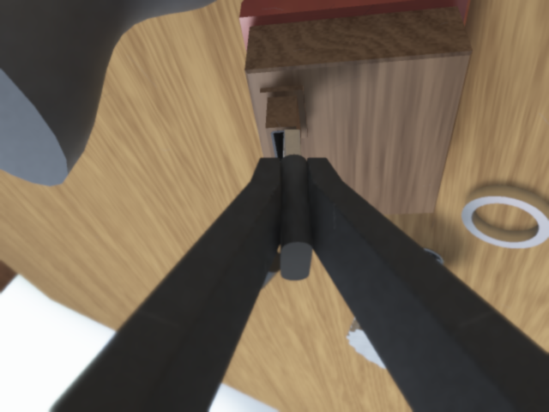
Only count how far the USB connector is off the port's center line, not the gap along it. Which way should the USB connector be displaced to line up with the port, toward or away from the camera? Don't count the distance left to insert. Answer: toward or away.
away
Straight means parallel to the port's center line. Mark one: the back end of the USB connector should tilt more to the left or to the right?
left
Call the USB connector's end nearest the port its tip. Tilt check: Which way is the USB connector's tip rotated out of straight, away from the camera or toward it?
The tip is rotated 2° away from the camera.
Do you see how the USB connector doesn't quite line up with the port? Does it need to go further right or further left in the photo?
It needs to go further left.
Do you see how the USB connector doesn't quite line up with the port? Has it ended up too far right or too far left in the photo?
It's ended up too far right.
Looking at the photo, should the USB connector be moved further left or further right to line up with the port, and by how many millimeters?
Further left, 2.1 mm
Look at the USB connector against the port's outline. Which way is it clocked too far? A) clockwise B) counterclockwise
A
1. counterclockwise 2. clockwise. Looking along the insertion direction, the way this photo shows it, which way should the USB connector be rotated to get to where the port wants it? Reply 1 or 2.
1
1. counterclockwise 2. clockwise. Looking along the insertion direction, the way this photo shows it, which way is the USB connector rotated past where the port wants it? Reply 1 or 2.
2
